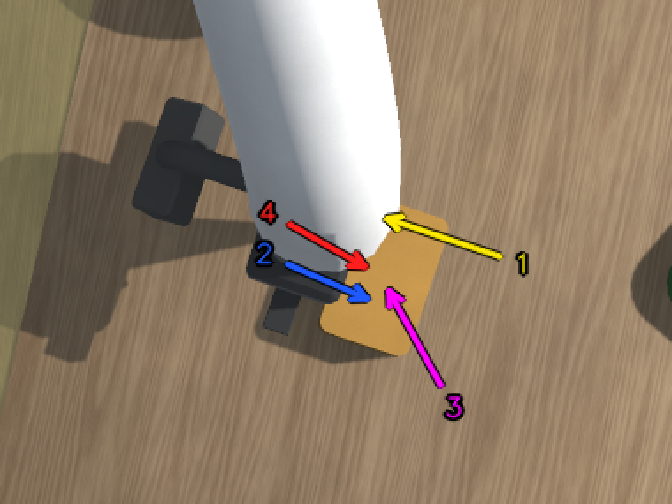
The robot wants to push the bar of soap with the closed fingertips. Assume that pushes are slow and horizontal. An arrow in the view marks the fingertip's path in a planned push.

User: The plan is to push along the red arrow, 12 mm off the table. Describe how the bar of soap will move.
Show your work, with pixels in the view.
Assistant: The push goes from (289, 224) to (364, 266).
In the view, it goes mostly right.
The center of mass is at (382, 276).
The push's line passes through the center of mass.
Pushing right, through the center of mass, slides it with almost no turn.
Answer: It slides along with almost no turn.
